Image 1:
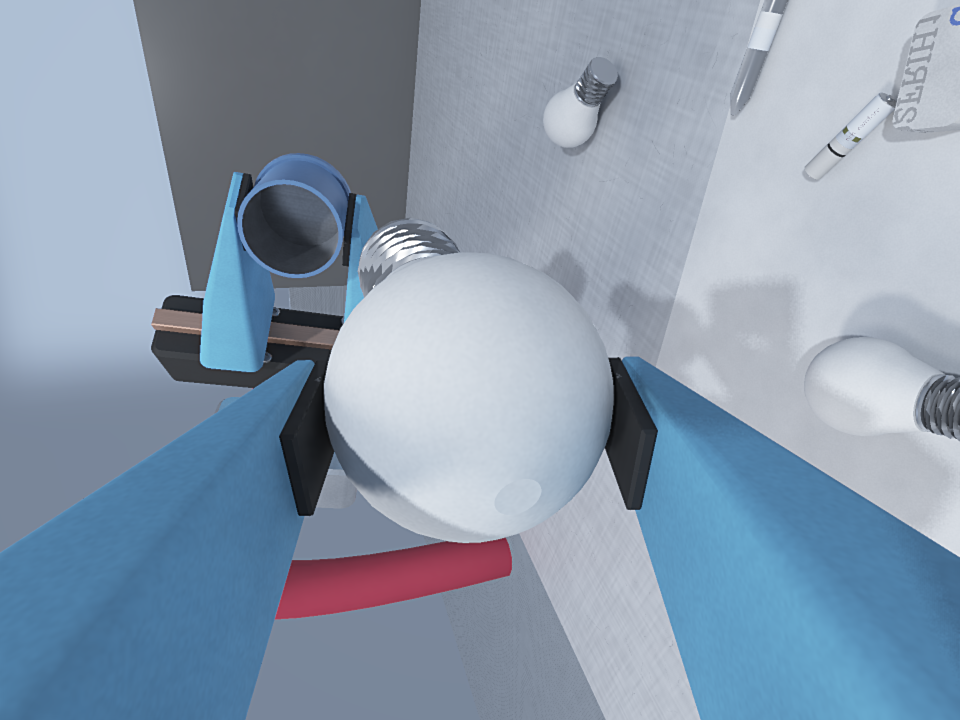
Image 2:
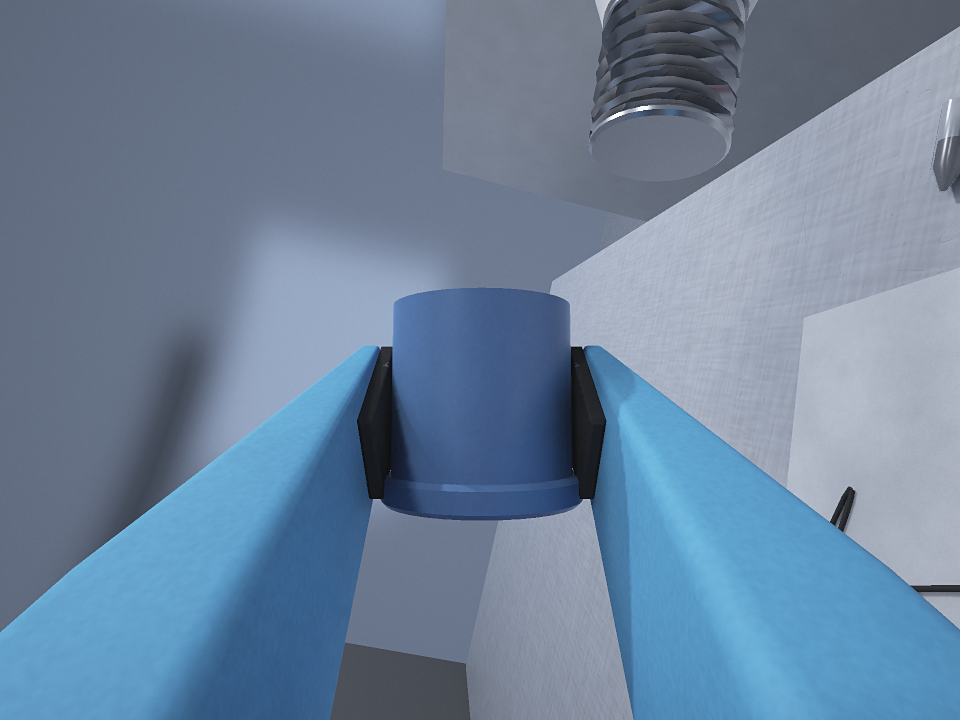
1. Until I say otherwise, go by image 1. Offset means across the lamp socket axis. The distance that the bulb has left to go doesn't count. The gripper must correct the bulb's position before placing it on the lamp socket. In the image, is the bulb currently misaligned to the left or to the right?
To the right
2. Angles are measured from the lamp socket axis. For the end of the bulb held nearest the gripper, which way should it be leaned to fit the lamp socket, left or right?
left
